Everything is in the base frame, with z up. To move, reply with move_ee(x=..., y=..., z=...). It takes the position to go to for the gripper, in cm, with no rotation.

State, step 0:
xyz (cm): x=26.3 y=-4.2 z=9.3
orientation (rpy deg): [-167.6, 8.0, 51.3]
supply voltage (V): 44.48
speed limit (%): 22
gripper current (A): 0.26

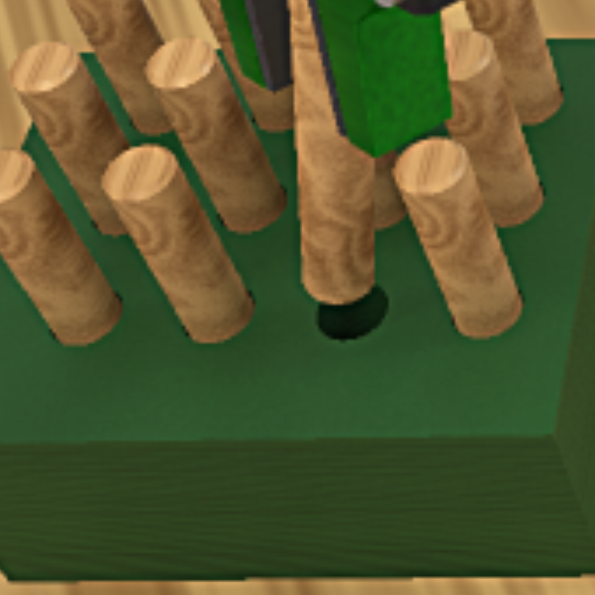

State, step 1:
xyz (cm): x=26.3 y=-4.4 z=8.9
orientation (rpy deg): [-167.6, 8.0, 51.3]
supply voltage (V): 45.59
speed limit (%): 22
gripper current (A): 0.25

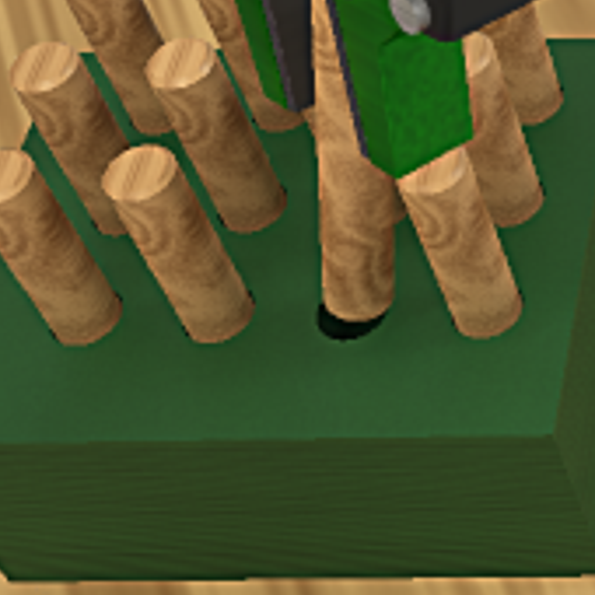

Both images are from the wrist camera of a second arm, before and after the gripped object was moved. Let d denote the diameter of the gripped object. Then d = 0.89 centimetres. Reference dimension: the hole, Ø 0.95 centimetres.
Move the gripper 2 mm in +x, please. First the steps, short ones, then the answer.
Now at x=26.3 y=-4.4 z=8.9
Move by x=0.2 y=0.0 z=0.0
x: 26.3 + 0.2 = 26.5
y: -4.4 + 0.0 = -4.4
z: 8.9 + 0.0 = 8.9
Answer: move_ee(x=26.5, y=-4.4, z=8.9)
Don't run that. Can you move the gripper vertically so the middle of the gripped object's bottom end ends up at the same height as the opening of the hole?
move_ee(x=26.3, y=-4.4, z=8.5)
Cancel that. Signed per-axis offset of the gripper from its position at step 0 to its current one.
x=0.0 y=-0.2 z=-0.4
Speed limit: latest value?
22%
